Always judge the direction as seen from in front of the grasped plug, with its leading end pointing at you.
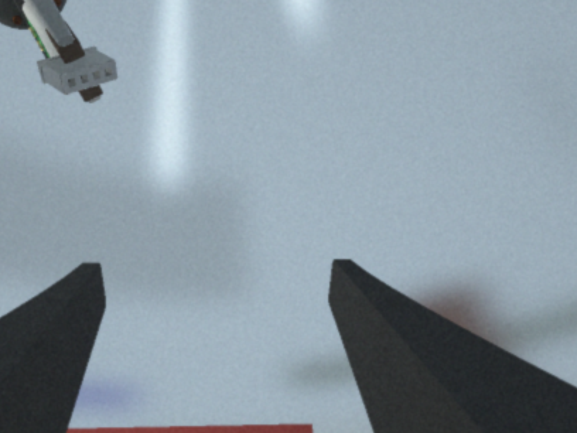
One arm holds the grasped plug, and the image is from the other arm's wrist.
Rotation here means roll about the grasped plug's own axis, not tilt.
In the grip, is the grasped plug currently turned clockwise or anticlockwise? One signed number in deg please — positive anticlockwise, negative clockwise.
-17.5
